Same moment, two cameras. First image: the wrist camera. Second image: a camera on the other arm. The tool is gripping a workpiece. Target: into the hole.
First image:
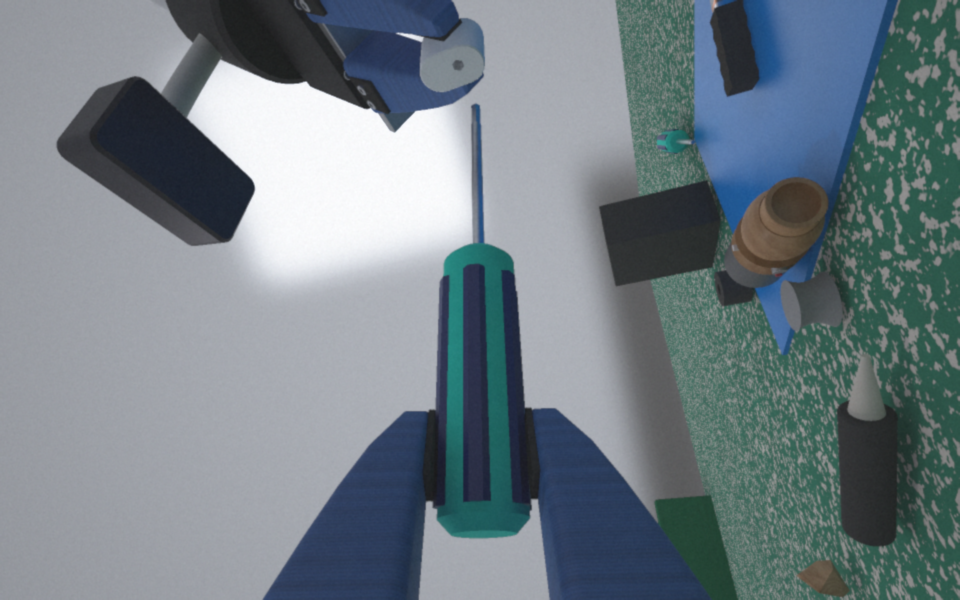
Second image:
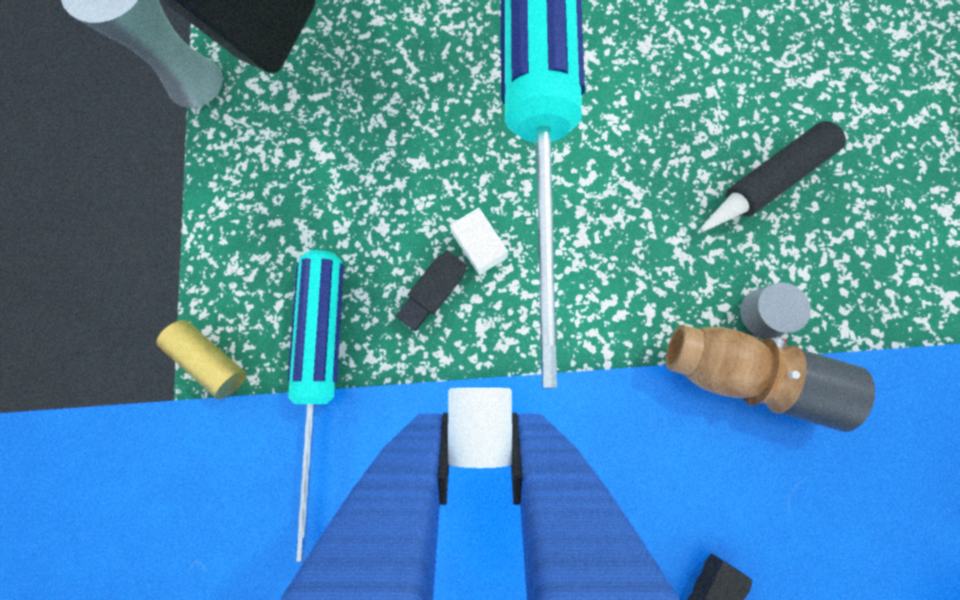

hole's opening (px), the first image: (458, 65)
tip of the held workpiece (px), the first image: (475, 107)
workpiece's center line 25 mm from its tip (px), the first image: (476, 155)
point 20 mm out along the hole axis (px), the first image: (457, 103)
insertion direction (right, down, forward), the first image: [-0.02, -0.85, 0.53]
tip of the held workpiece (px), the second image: (549, 388)
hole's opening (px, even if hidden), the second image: (476, 389)
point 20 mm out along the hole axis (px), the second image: (476, 306)
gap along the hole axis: 0.0002 m
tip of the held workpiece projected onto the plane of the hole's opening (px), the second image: (549, 389)
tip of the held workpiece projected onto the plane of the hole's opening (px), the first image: (475, 106)

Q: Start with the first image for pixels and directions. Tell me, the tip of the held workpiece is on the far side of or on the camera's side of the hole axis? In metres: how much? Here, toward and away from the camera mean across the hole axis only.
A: 0.0161 m to the far side

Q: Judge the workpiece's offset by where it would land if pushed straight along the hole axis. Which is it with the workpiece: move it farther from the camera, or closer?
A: Move it closer to the camera, 16.1 mm.

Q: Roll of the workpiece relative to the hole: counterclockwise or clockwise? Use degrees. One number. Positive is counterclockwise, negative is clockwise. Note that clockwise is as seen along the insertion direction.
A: -20.9

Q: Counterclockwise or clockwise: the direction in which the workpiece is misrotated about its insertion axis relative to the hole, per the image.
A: clockwise

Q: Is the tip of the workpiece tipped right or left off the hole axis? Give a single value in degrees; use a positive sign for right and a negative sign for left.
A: 0.1

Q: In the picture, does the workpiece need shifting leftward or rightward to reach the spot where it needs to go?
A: It needs shifting leftward.
